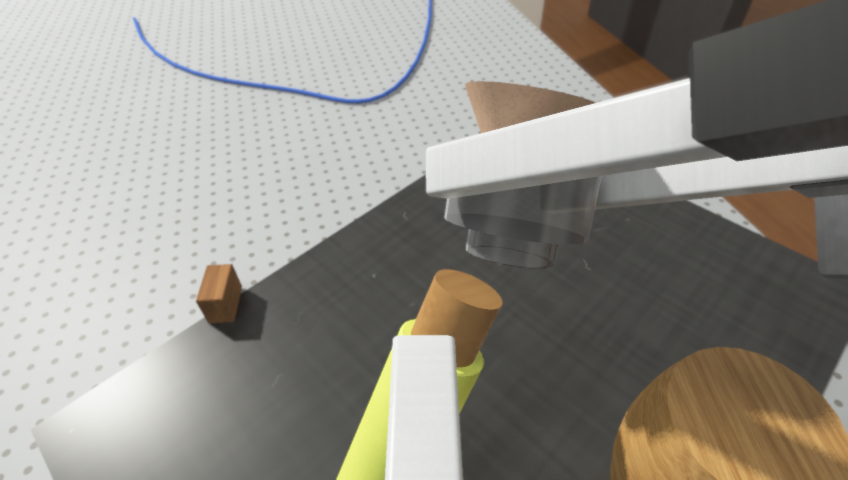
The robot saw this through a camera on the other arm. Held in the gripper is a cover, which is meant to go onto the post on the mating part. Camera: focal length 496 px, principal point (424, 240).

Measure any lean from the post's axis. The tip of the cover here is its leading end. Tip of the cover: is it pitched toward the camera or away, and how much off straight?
Toward, 5°
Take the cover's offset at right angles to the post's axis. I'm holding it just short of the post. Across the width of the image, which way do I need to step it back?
To the left.
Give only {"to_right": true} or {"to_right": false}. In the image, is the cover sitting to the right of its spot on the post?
{"to_right": true}
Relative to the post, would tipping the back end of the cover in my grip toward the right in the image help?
Yes
